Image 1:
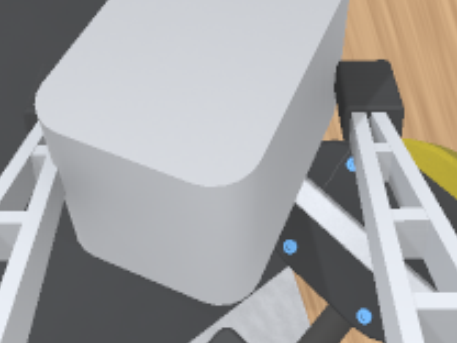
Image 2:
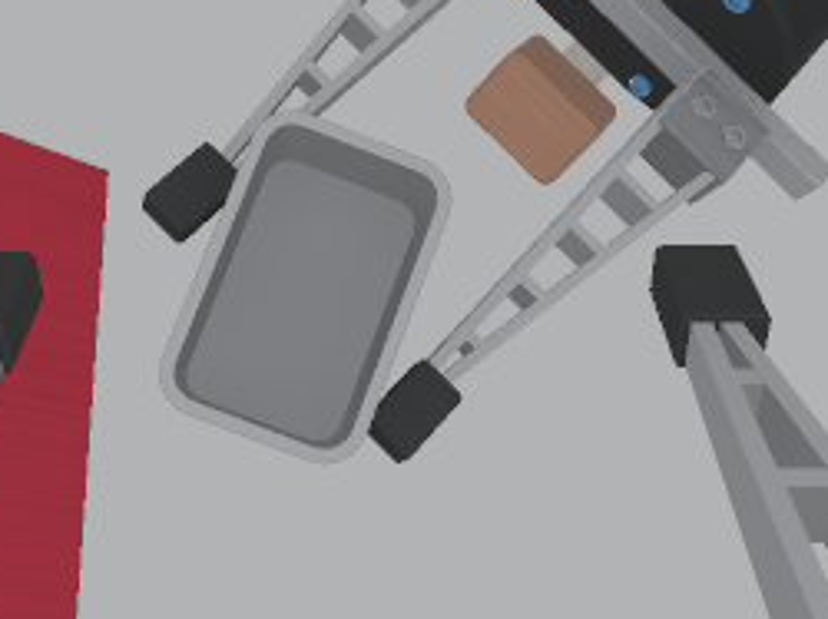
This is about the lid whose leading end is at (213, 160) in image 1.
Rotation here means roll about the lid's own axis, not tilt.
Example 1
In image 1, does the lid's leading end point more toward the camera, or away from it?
Away
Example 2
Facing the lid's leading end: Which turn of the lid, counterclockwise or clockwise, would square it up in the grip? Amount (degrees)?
Clockwise, 24 degrees
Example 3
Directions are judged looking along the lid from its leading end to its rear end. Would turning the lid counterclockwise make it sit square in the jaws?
No
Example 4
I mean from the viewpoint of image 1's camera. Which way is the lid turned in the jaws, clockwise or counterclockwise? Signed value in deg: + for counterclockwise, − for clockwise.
-24
